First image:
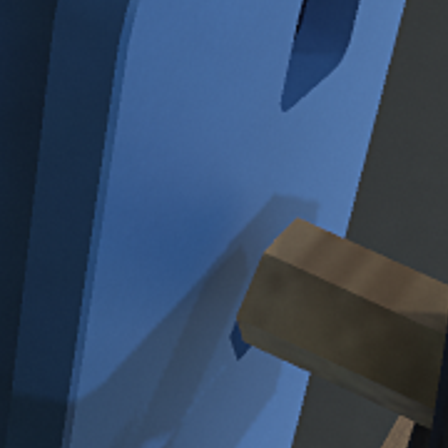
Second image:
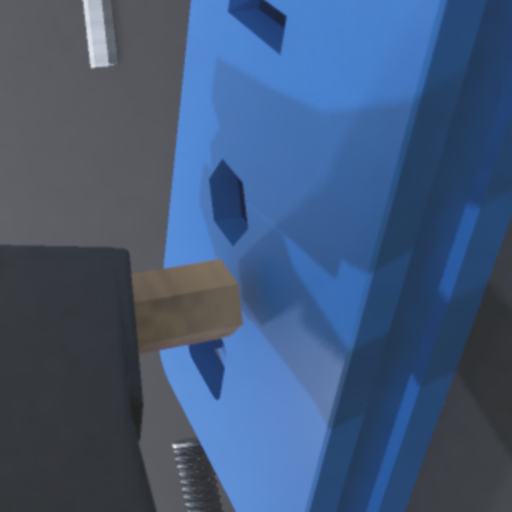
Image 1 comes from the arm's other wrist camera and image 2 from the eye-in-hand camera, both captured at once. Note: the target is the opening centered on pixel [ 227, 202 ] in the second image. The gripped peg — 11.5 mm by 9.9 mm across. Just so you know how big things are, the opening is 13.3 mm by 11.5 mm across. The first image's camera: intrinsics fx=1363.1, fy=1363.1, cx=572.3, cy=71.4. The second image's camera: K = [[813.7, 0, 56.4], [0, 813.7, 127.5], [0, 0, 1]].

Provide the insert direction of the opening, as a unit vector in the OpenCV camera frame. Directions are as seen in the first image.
[-0.91, -0.38, 0.14]
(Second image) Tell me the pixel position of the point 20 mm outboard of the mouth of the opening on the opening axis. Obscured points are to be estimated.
[100, 222]
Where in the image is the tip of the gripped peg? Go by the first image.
[270, 279]
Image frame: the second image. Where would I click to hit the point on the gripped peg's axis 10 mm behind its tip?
[160, 309]
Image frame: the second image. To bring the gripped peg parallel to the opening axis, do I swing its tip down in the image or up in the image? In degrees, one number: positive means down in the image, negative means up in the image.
-0.2
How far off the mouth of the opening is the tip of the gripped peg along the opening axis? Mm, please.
3.4 mm
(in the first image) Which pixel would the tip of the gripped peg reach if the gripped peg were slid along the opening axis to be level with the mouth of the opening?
[234, 263]
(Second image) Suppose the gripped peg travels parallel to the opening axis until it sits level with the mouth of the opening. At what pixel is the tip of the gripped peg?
[246, 293]
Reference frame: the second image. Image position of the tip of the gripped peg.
[225, 297]
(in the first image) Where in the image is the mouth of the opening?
[265, 296]
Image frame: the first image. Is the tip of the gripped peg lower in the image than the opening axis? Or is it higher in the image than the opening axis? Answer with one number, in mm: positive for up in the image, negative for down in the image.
+1.5
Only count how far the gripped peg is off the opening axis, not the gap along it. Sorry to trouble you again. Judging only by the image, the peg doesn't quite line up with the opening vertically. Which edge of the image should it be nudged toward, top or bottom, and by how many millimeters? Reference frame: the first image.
Bottom, 1.5 mm
